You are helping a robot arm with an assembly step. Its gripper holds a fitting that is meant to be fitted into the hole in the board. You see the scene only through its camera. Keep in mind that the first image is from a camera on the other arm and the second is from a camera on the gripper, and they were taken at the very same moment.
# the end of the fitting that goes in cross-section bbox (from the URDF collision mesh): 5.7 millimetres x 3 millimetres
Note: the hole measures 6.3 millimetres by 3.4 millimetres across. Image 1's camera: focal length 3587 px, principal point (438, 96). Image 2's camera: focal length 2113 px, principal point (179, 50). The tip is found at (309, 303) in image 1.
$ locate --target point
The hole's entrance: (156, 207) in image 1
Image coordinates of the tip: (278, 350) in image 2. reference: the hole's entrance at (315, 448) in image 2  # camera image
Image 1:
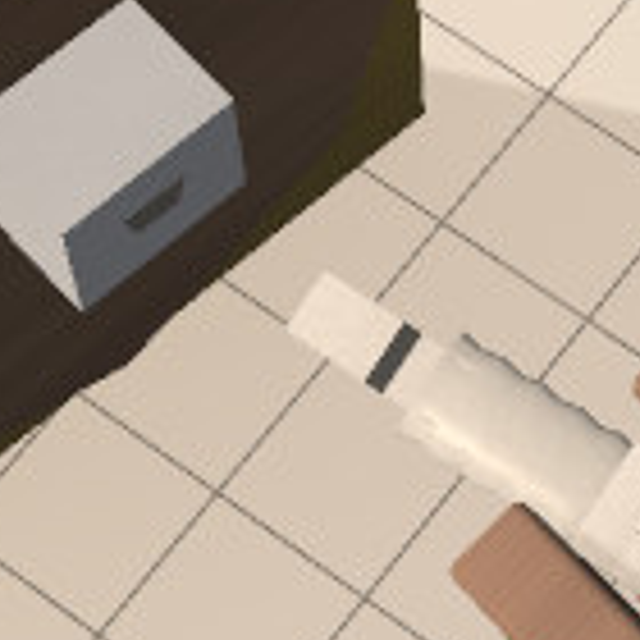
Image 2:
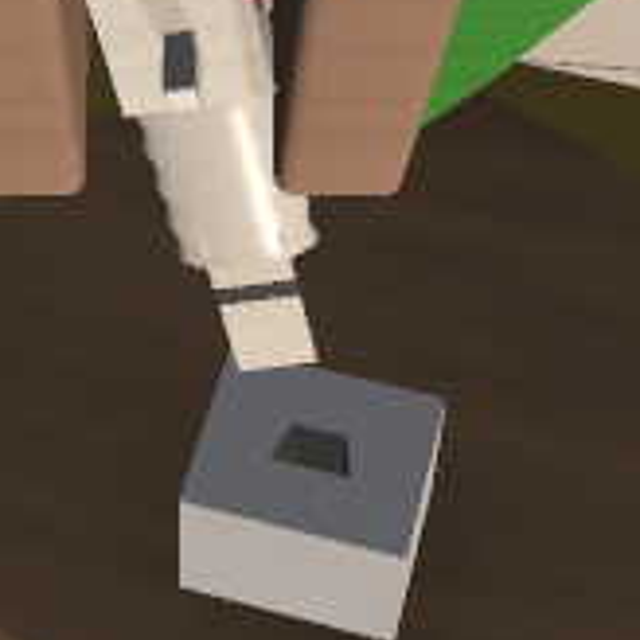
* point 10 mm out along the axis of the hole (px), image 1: (236, 289)
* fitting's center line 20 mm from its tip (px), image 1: (513, 437)
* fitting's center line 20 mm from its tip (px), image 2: (226, 169)
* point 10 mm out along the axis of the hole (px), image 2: (321, 375)
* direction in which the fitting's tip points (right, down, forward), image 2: [0.20, 0.69, 0.69]
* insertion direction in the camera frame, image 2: [0.00, 0.68, 0.73]
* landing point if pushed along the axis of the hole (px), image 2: (270, 470)
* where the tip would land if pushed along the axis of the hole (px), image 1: (180, 171)
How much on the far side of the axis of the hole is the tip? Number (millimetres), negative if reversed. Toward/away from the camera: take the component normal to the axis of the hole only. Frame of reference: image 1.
-2.1
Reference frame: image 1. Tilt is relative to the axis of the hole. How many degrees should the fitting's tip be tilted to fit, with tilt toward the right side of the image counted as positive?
12°
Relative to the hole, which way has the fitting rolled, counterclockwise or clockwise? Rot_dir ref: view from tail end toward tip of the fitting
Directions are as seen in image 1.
counterclockwise
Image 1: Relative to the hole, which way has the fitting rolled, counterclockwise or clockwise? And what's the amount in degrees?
17° counterclockwise
